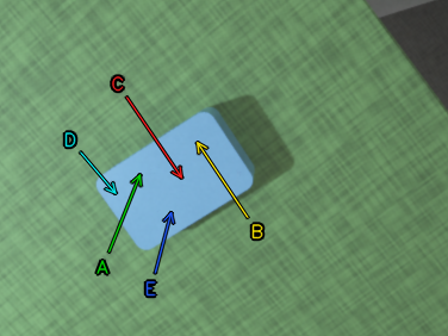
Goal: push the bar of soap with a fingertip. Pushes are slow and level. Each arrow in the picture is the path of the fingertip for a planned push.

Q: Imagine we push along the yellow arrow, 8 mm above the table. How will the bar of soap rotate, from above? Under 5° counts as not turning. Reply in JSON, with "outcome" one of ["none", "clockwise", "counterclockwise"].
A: {"outcome": "counterclockwise"}
